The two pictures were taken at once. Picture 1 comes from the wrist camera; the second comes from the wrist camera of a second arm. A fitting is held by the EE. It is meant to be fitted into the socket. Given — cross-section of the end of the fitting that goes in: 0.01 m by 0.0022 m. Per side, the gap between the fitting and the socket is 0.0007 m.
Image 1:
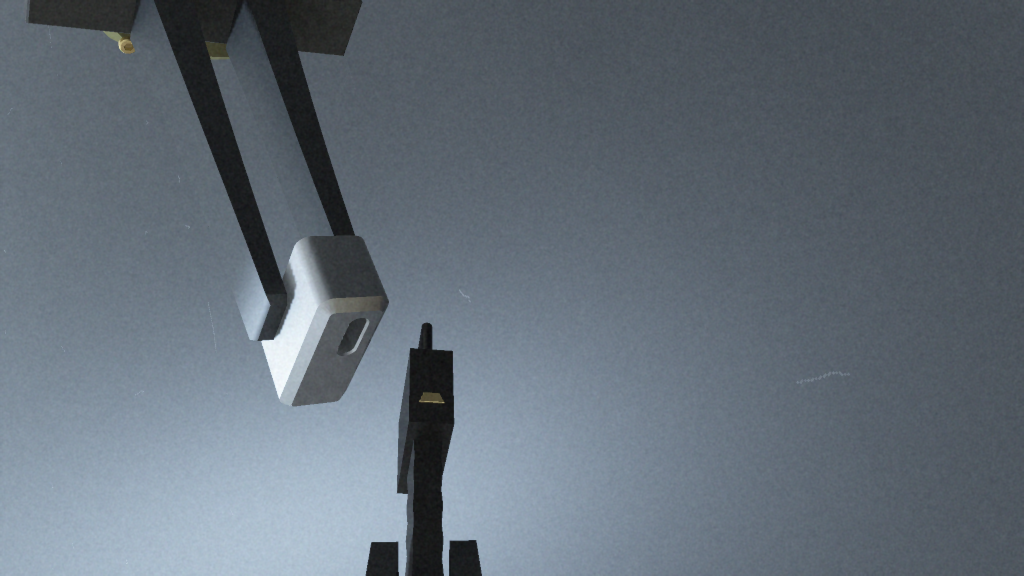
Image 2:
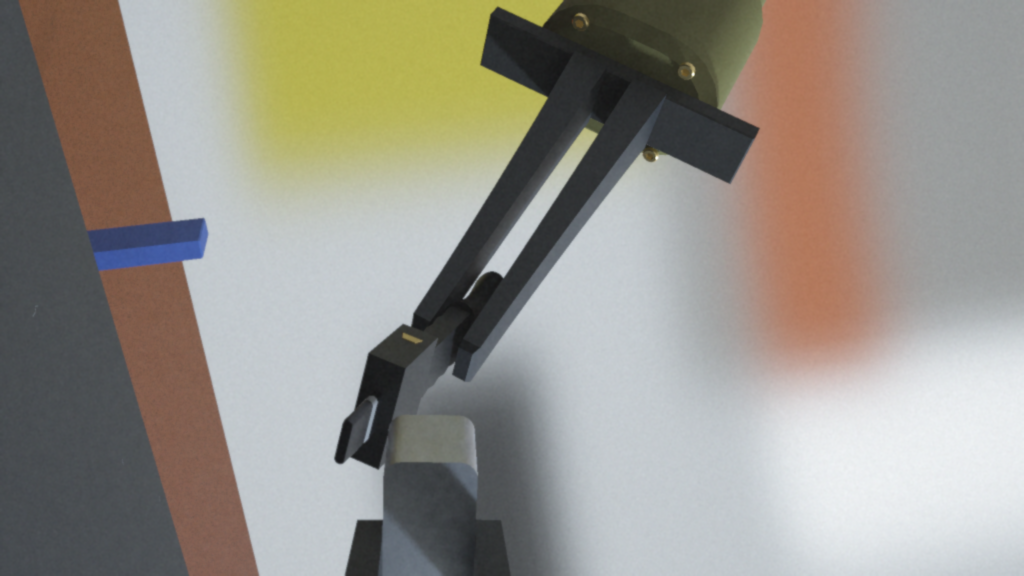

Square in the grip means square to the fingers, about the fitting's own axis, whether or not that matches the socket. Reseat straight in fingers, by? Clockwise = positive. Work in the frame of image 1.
-6°
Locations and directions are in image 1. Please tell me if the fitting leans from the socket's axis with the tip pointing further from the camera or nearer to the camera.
further
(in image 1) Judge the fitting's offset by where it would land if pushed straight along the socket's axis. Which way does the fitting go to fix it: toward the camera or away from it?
Toward the camera, 5.9 mm.
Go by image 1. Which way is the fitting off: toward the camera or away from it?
Away from the camera, 5.9 mm.
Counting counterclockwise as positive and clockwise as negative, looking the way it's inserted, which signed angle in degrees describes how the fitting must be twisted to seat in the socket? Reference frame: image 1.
-13°
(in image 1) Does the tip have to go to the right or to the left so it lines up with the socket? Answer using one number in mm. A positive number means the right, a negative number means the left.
-13.3
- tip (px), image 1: (424, 337)
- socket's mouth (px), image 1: (352, 337)
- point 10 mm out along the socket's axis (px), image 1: (368, 378)
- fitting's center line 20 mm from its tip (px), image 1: (424, 418)
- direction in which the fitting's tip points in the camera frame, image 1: [-0.06, -0.73, 0.69]
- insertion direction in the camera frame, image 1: [-0.39, -0.76, 0.52]
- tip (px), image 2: (343, 442)
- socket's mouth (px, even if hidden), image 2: (422, 460)
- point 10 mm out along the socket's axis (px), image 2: (423, 433)
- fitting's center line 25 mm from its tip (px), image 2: (399, 387)
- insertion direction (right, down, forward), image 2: [0.07, 0.33, -0.94]
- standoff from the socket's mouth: 2.9 mm
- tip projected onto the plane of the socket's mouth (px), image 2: (341, 450)
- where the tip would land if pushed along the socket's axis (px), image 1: (420, 326)
